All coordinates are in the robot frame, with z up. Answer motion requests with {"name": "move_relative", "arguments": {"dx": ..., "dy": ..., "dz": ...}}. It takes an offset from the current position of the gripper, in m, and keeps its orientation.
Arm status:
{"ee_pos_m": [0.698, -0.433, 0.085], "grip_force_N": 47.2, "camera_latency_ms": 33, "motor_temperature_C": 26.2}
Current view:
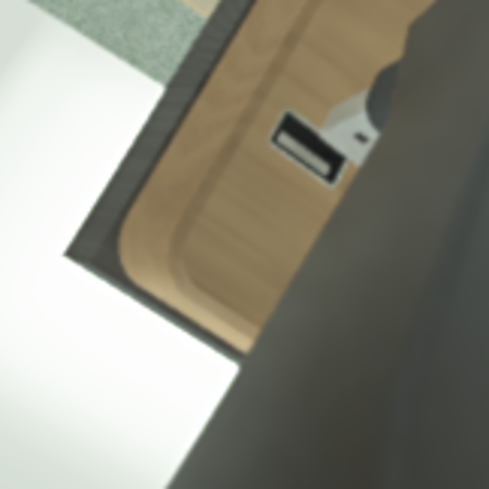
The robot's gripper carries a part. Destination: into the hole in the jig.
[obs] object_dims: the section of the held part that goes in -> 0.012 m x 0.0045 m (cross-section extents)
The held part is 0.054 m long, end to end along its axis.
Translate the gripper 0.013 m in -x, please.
{"name": "move_relative", "arguments": {"dx": -0.013, "dy": 0.000, "dz": 0.000}}
